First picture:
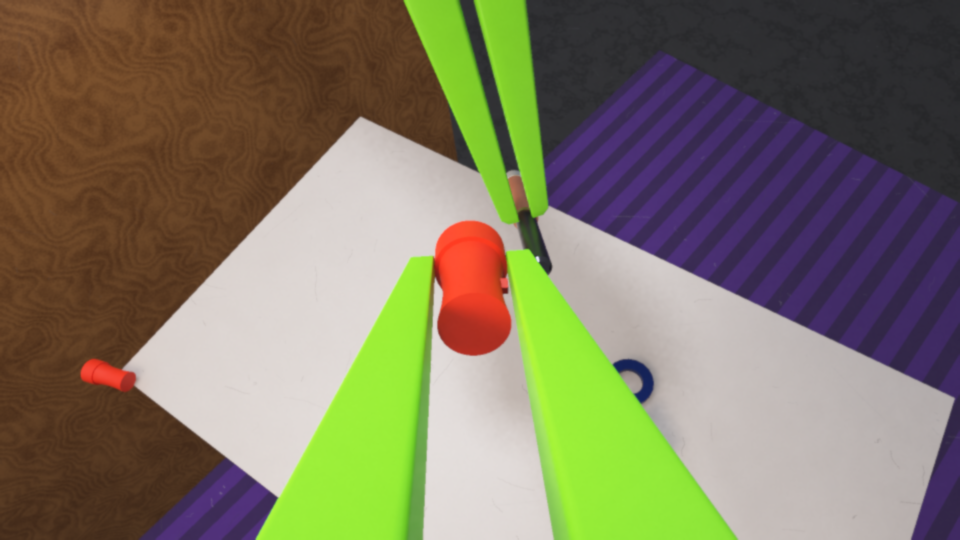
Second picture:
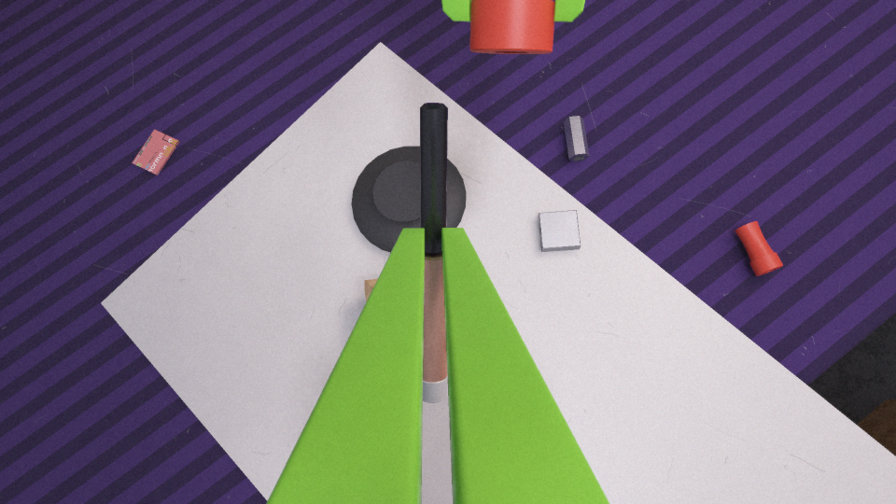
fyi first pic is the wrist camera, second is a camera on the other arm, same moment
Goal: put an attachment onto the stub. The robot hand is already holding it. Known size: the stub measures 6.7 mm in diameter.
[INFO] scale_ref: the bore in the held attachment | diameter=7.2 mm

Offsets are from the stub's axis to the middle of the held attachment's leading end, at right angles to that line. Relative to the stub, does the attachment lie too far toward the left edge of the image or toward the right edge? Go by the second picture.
It lies too far toward the right edge.
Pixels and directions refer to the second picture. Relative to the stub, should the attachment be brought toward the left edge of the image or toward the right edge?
It should be brought toward the left edge.
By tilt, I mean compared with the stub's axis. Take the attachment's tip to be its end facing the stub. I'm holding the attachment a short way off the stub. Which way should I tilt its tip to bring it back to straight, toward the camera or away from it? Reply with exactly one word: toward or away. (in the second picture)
away
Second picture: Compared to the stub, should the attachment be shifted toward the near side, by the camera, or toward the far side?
Toward the far side, 14.4 mm.
